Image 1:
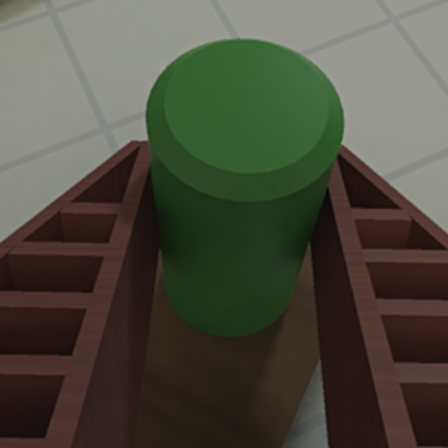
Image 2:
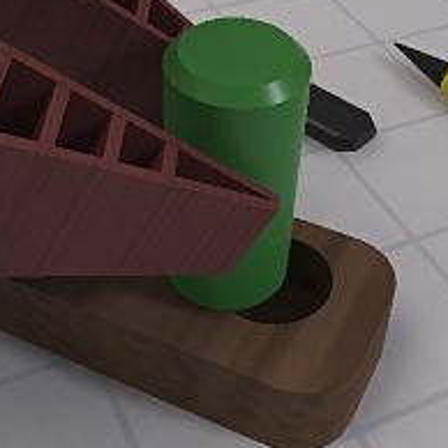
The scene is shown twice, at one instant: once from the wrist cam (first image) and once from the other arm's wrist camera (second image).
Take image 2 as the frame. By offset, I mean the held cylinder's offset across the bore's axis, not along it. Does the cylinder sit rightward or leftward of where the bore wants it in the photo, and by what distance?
Leftward, 8.1 mm
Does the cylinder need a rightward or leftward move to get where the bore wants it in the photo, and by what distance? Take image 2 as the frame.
Rightward, 8.1 mm
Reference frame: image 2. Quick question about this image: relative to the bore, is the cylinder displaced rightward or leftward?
It's displaced leftward.
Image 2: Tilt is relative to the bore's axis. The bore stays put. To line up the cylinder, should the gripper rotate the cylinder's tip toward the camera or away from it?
Rotate the tip 2.2° toward the camera.
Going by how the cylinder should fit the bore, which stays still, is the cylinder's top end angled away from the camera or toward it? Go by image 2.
The top end is angled 2.2 degrees toward the camera.
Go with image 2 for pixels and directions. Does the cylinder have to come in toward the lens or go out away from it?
in
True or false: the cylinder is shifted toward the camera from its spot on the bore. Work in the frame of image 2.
False
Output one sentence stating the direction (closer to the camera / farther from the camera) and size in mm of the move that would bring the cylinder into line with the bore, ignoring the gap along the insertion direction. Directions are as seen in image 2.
Move it 0.7 mm closer to the camera.
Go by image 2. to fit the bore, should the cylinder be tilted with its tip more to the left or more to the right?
right
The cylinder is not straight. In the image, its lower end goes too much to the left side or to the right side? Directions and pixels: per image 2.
left
